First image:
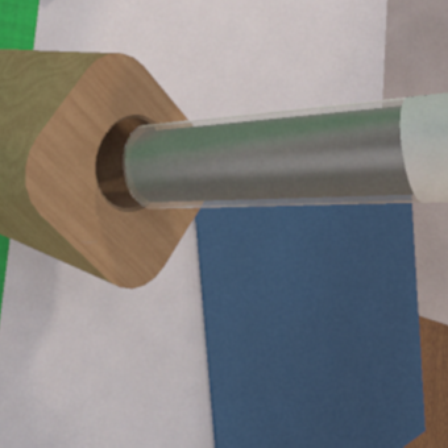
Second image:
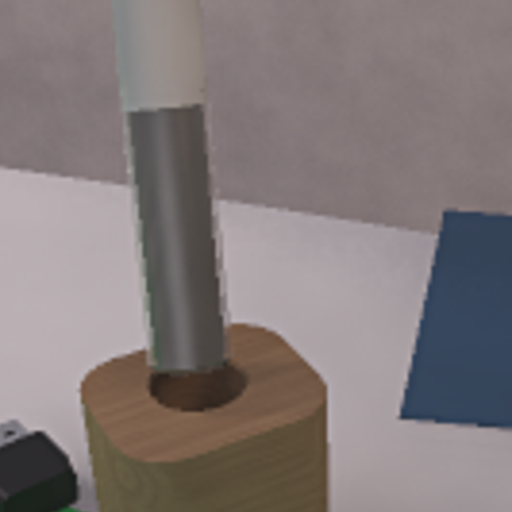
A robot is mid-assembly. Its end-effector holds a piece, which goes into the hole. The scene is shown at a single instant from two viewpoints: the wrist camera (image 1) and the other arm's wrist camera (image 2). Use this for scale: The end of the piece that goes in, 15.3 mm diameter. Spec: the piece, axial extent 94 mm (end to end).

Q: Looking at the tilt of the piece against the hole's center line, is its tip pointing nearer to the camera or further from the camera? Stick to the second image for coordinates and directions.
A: nearer
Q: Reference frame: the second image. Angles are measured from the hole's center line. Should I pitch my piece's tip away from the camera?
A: Yes.
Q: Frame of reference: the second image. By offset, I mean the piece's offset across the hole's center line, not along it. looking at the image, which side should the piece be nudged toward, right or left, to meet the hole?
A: right
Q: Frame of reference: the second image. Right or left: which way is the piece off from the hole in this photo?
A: It's off to the left.
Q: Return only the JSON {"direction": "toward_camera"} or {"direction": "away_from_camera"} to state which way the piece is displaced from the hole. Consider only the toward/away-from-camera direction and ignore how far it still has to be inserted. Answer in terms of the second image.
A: {"direction": "toward_camera"}
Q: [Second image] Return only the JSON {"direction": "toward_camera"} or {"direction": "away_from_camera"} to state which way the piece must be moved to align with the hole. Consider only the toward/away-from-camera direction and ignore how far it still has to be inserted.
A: {"direction": "away_from_camera"}
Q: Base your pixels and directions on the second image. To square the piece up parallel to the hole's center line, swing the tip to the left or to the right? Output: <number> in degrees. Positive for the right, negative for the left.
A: -1
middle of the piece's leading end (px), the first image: (143, 166)
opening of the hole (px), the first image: (133, 163)
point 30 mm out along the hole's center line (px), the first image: (257, 190)
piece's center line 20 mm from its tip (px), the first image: (245, 160)
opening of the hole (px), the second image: (197, 381)
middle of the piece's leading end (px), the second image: (191, 364)
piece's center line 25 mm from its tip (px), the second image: (177, 228)
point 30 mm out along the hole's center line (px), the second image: (185, 238)
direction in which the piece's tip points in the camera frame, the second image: [0.07, 0.97, 0.24]
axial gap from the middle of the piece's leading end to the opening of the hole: 4.8 mm
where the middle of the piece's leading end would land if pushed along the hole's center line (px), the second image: (193, 386)
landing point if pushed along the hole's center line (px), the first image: (126, 163)
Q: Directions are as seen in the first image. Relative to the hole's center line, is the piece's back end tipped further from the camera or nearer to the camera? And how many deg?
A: 15 degrees further
